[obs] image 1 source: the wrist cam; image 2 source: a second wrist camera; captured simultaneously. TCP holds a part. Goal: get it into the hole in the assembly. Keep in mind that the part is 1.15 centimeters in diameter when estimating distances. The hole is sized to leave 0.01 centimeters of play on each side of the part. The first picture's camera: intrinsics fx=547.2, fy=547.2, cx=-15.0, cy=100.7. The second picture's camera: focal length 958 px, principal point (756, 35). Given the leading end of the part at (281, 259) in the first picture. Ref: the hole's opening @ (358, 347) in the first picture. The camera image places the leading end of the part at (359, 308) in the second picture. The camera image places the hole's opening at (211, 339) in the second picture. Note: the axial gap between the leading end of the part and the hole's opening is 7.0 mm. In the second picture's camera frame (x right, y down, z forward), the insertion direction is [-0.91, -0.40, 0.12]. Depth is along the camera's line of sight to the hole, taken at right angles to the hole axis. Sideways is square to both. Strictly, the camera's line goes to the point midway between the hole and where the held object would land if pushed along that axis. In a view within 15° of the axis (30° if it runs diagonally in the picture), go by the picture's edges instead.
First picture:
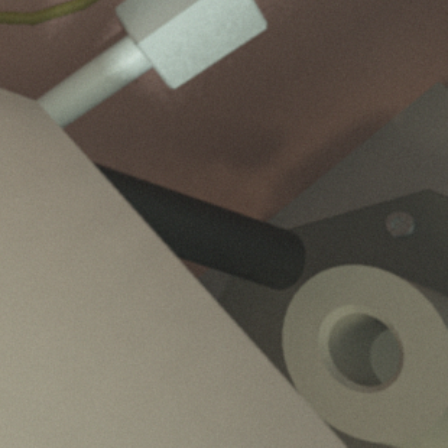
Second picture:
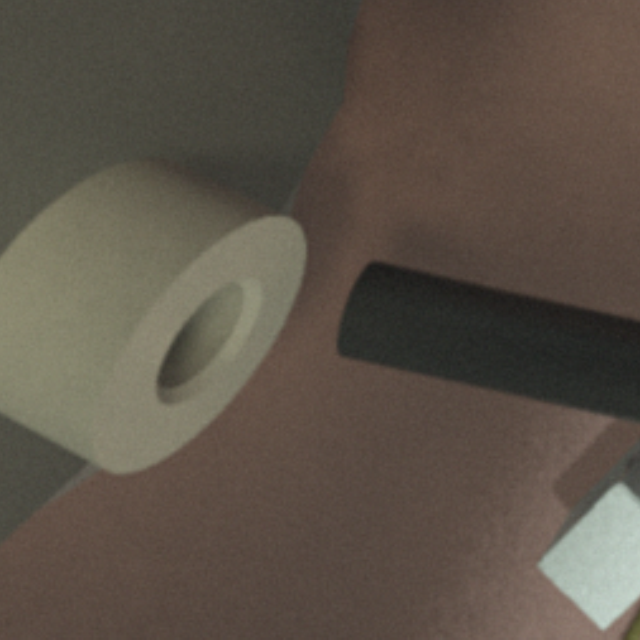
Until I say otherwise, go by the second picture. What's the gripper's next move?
Tilt the part's back end 13 deg down in the image and 2 deg towards the camera, pivoting on its tip. Shift the part 9.6 mm down in the image and 13.1 mm towards the camera. Then slide it straight in.
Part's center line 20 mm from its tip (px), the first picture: (190, 228)
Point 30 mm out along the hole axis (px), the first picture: (240, 310)
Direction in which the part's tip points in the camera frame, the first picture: [0.93, 0.33, 0.16]
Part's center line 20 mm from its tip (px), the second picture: (522, 344)
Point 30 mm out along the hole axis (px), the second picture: (462, 469)
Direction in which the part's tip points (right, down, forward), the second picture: [-0.97, -0.23, -0.02]
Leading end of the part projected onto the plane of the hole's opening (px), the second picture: (310, 283)
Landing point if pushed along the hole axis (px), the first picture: (304, 268)
